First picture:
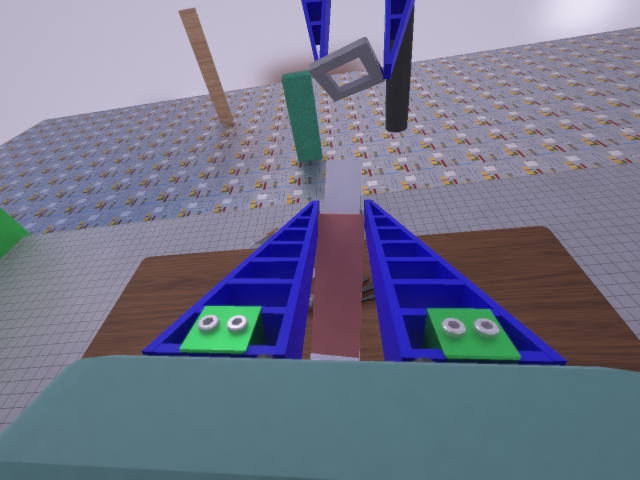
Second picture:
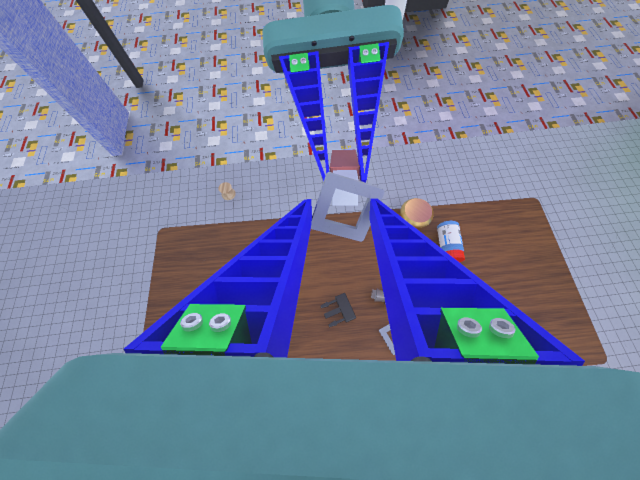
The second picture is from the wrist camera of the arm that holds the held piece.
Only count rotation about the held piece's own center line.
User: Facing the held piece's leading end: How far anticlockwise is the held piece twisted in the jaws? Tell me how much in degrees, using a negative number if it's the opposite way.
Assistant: 20.1
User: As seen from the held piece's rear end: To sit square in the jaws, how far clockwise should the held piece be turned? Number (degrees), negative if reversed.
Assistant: -20.1
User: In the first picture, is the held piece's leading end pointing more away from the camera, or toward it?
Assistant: Toward
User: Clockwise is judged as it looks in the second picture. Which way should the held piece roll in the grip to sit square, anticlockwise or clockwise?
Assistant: Anticlockwise
